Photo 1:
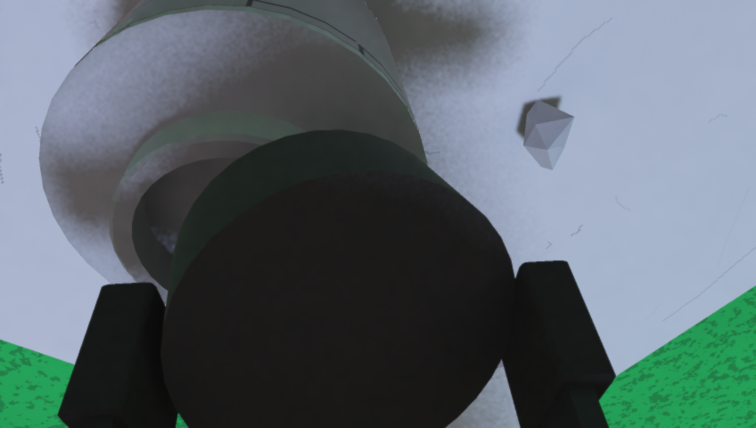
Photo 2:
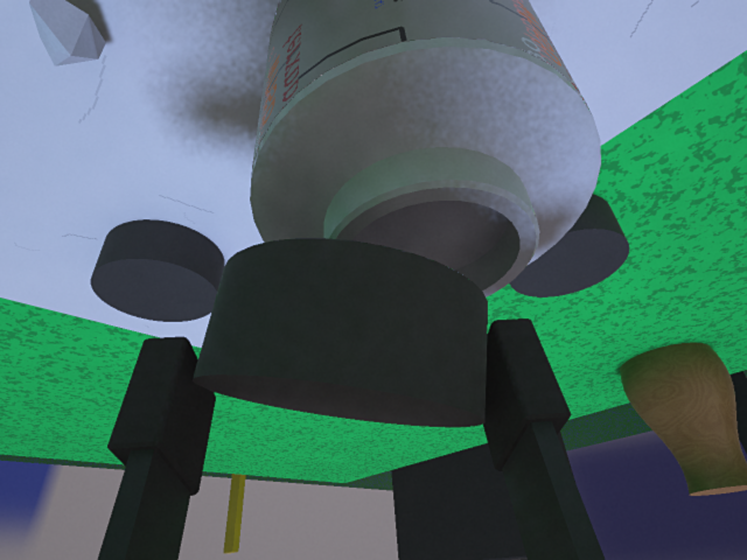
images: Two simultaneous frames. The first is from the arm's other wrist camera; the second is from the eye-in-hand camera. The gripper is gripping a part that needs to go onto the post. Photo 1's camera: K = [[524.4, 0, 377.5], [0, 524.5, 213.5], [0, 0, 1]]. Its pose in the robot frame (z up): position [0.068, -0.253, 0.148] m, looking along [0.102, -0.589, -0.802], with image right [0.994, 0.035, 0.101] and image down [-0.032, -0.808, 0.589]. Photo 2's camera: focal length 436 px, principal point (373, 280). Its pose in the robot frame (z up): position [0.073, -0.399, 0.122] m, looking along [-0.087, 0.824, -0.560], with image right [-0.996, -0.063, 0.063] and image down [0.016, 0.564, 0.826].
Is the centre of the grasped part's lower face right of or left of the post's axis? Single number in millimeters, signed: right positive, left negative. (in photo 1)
+17.2
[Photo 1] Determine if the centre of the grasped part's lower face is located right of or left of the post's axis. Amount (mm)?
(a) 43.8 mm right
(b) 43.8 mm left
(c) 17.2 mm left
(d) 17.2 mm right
d
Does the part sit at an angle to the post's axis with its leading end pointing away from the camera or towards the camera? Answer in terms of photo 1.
away
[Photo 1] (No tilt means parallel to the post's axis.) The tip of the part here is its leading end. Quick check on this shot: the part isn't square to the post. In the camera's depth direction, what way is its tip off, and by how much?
Away from the camera, 13°
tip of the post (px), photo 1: (238, 244)
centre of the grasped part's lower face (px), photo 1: (326, 271)
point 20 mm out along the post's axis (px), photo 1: (224, 319)
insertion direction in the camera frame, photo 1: [-0.10, -0.59, 0.80]
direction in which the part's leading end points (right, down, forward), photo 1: [-0.28, -0.39, 0.88]
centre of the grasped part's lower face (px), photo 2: (355, 299)
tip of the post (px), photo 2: (430, 262)
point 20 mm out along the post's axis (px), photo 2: (444, 342)
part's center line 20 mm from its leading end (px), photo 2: (341, 395)
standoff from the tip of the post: 9.3 mm
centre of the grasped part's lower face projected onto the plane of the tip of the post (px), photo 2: (354, 264)
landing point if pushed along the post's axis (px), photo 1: (325, 240)
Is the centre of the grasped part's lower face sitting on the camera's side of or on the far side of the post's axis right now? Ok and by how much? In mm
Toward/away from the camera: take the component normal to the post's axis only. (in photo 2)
camera's side, 2.6 mm
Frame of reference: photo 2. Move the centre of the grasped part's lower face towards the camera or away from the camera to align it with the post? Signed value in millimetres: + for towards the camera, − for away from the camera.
-2.6
